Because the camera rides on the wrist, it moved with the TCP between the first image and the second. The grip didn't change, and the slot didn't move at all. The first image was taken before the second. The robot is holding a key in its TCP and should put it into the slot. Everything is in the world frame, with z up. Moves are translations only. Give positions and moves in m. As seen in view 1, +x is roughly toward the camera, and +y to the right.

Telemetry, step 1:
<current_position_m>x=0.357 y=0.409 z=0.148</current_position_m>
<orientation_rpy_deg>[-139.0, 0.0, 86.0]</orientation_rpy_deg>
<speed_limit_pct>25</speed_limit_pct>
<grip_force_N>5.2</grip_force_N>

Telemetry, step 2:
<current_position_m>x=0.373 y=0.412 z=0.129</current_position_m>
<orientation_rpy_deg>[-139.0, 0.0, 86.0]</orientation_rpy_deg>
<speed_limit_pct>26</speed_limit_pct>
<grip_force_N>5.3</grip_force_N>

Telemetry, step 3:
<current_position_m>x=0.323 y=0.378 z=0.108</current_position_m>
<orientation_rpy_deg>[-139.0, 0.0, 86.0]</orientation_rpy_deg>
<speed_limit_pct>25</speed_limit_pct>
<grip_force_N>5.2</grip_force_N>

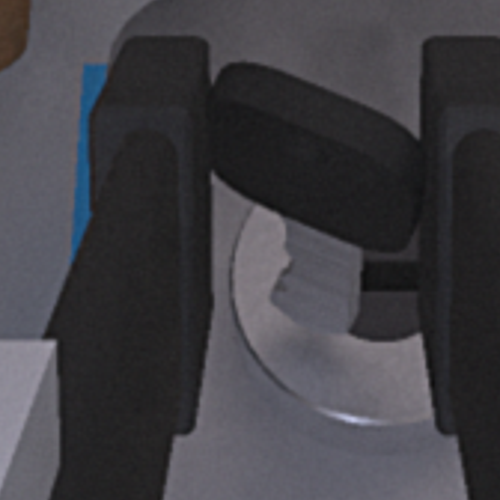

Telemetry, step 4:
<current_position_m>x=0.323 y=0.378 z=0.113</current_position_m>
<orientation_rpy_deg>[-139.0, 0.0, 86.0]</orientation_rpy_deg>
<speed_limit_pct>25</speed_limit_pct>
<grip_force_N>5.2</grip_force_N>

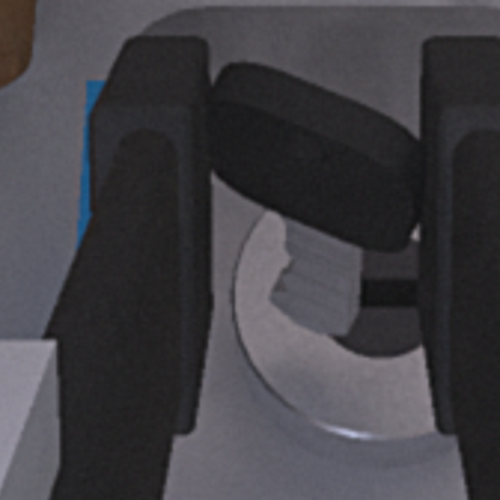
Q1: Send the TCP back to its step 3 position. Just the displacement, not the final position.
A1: x=0.000 y=0.000 z=-0.005
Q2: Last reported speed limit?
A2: 25%
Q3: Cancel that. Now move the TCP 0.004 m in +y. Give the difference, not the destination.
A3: x=0.000 y=0.004 z=0.000
